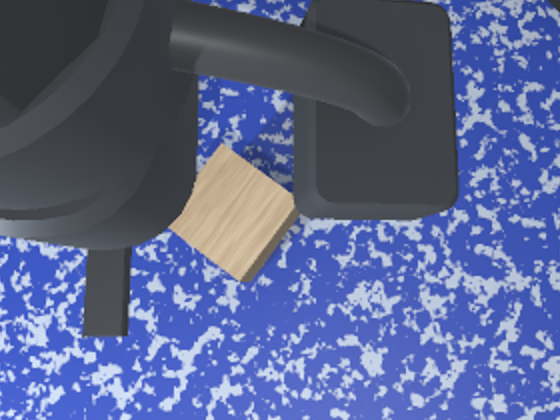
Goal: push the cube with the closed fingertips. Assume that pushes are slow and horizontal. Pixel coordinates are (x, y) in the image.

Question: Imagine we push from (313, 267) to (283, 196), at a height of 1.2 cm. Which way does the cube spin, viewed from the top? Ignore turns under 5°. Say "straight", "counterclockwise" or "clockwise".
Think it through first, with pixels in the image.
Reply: In the image, it goes mostly up.
The center of mass is at (236, 215). Projected to the push's height, it's at (239, 218).
The push's line passes right of the center of mass.
Pushing up, right of the center of mass, turns it counterclockwise.
Answer: counterclockwise
